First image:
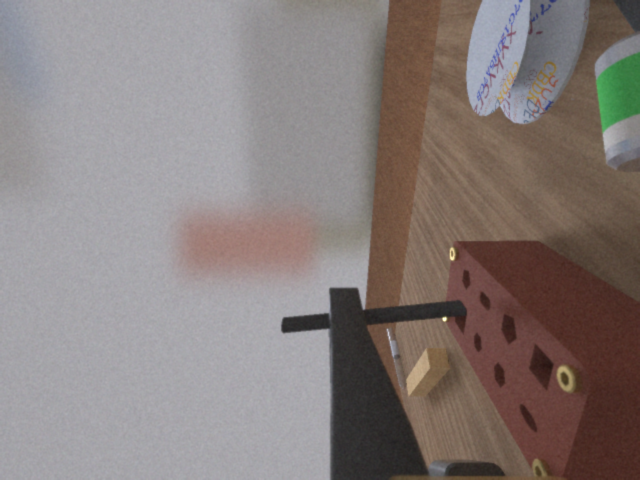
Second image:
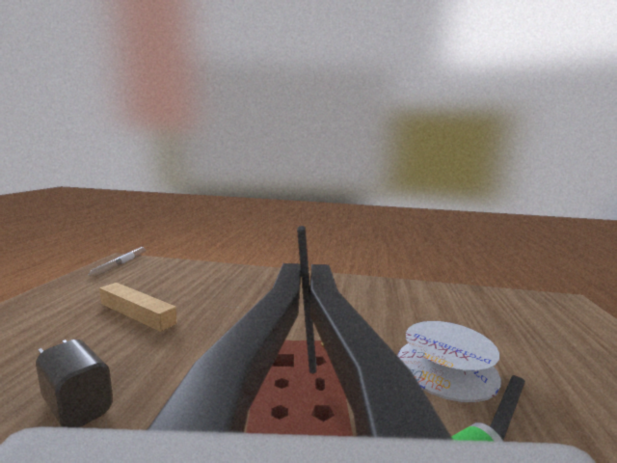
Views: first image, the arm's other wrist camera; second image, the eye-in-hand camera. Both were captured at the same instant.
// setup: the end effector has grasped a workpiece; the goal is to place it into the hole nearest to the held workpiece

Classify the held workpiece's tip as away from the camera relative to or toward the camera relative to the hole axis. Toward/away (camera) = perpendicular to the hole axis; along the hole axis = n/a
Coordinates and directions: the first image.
Away
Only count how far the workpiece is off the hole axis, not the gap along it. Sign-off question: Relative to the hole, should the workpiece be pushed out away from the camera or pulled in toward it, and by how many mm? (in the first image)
In toward the camera, 3.2 mm
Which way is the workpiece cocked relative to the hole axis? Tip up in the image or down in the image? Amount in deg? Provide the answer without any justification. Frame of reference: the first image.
Up, 5 degrees
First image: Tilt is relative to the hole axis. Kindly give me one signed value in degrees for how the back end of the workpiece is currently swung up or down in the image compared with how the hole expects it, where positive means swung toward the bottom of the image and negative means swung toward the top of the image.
+5°
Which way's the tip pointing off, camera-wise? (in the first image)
Toward the camera.
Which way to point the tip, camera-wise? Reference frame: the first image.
Away from the camera.
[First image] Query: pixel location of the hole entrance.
[484, 300]
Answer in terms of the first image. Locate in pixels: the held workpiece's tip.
[463, 307]
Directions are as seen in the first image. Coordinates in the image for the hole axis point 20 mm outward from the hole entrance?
[432, 301]
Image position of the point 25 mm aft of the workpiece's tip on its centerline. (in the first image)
[399, 313]
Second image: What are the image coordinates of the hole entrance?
[320, 383]
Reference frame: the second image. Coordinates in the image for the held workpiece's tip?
[313, 369]
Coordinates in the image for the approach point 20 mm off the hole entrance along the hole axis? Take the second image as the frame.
[322, 347]
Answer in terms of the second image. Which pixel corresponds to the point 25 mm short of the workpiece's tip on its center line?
[309, 323]
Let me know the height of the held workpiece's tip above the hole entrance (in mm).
7.0 mm
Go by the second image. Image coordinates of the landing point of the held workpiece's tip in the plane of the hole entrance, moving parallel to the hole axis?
[312, 381]
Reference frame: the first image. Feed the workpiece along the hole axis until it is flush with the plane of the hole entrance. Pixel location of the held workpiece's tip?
[481, 307]
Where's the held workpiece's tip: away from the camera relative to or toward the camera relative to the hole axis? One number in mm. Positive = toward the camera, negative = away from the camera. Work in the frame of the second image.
-1.2
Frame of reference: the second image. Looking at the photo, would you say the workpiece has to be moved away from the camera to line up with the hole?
No
